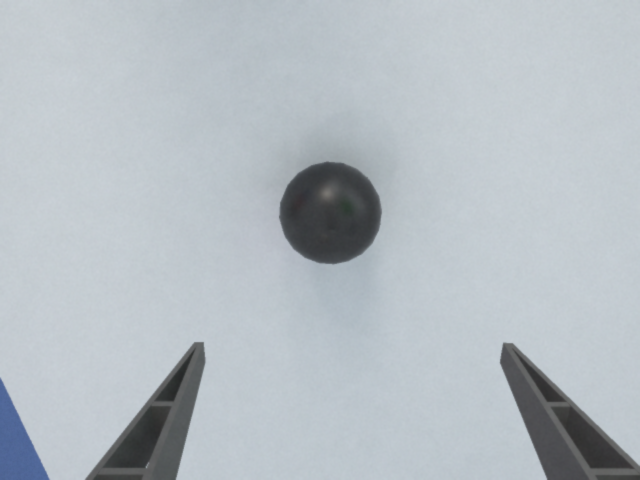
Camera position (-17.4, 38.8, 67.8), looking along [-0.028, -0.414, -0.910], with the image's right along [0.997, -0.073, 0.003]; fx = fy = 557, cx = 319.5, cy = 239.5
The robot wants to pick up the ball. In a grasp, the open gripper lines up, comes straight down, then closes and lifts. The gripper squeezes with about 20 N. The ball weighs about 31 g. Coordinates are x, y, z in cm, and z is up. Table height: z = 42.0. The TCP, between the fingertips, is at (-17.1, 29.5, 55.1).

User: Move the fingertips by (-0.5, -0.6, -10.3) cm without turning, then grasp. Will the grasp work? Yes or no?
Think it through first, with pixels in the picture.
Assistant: Open fingertips: (238, 227) and (421, 227)
Their height above the table: 2.9 cm
Way in: clear.
The fingers overlap it by 1.8 cm from their tips.
Width at the pads: 4.4 cm
Once gripped, the pads press on it about 10° from head-on.
Weight: about 31 g
Center of mass: (330, 213), 0.5 cm horizontally from the middle of where it's gripped
The pads can hold that.
Answer: Yes

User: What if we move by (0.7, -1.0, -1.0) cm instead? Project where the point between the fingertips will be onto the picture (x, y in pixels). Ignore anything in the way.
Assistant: (376, 357)

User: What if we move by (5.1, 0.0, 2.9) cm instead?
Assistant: (586, 414)

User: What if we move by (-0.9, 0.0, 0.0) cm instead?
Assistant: (319, 354)

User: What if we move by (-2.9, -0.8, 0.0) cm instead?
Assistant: (253, 381)
